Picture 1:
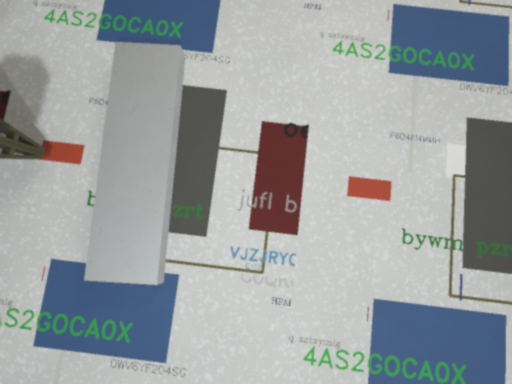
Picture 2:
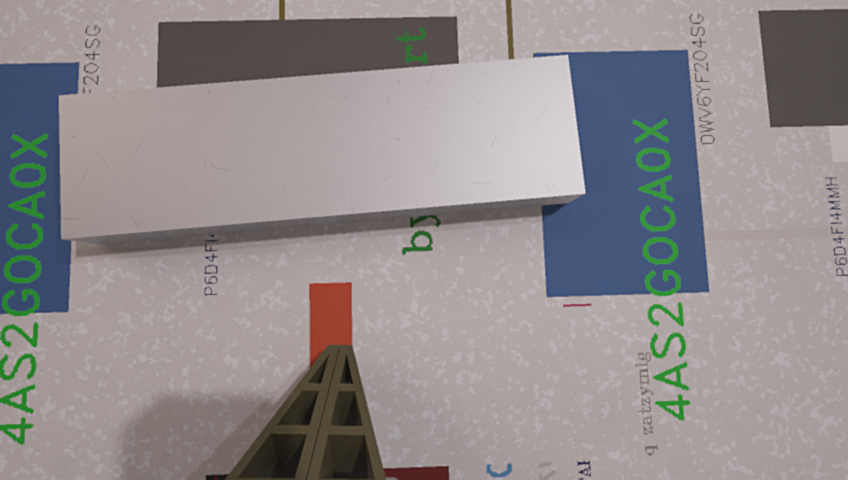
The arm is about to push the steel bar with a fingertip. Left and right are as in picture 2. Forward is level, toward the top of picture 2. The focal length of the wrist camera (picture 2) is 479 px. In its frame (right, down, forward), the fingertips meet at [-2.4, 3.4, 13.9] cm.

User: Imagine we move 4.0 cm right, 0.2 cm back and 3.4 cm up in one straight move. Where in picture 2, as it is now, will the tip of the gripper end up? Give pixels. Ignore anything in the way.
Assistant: [498, 387]

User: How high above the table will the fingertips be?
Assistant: 4.3 cm

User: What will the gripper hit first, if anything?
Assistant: Nothing

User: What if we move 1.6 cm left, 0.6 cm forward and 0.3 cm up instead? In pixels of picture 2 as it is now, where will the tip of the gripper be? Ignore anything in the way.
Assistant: [285, 337]
